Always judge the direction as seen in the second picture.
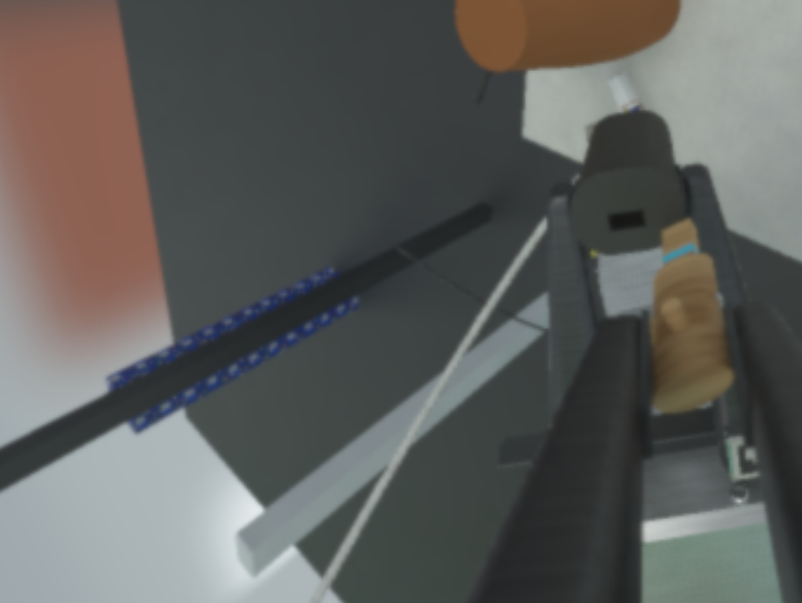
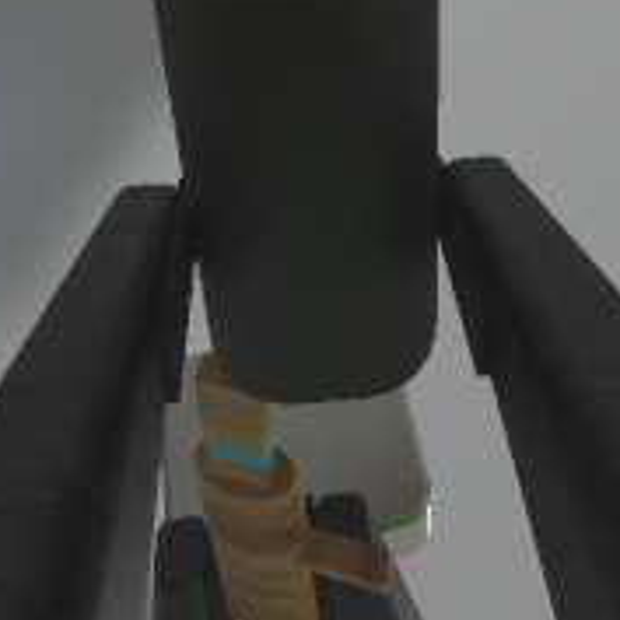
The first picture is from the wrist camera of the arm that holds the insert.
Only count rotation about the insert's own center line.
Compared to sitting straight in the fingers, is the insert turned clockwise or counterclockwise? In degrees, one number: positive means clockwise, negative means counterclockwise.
21.4
